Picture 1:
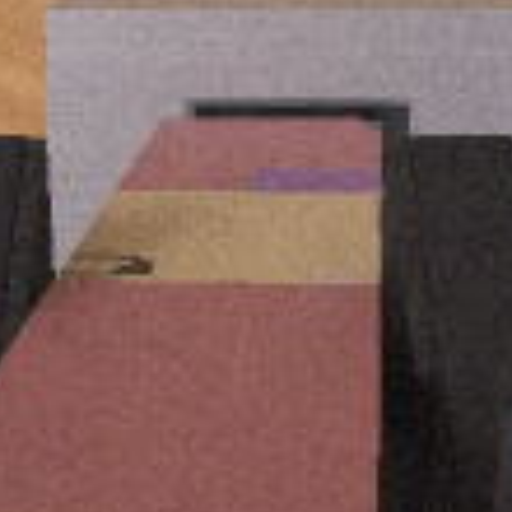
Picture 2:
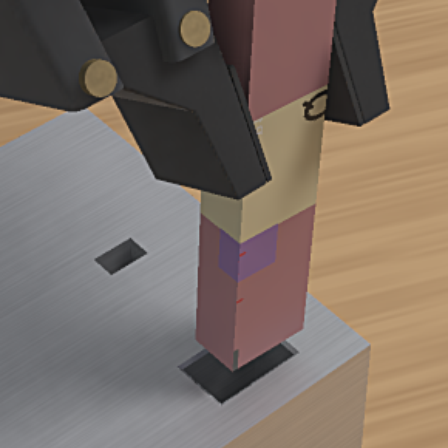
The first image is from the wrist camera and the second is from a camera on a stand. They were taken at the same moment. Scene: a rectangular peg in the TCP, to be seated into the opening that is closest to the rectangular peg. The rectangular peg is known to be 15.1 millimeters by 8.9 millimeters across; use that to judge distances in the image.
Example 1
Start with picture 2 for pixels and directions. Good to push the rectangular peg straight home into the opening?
Not yet. Swing the rectangular peg's tail end 2.5° left and 3.9° closer to the camera, pivoting on its tip. Move the rectangular peg 1.7 mm left and 1.5 mm closer to the camera. Then slide it straight in.
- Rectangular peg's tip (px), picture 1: (271, 182)
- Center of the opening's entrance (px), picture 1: (302, 172)
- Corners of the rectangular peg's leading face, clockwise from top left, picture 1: (164, 117), (380, 120), (379, 246), (164, 242)
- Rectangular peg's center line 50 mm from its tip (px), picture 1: (215, 379)
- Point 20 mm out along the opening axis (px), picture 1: (314, 222)
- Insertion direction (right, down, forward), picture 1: [0.00, -0.13, 0.99]
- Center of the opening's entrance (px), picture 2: (238, 359)
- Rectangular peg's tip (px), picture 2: (249, 334)
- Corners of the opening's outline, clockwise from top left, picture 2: (182, 366), (255, 319), (294, 352), (221, 401)
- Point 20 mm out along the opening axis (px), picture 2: (238, 275)
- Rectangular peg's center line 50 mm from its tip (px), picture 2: (267, 83)
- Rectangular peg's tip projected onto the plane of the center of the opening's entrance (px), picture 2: (249, 352)
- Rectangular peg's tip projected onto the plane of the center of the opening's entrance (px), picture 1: (270, 171)
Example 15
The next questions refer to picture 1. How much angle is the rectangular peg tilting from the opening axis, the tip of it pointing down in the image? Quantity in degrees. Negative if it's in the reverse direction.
-1.3
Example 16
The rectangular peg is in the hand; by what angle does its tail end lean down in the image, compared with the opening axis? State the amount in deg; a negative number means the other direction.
1.3
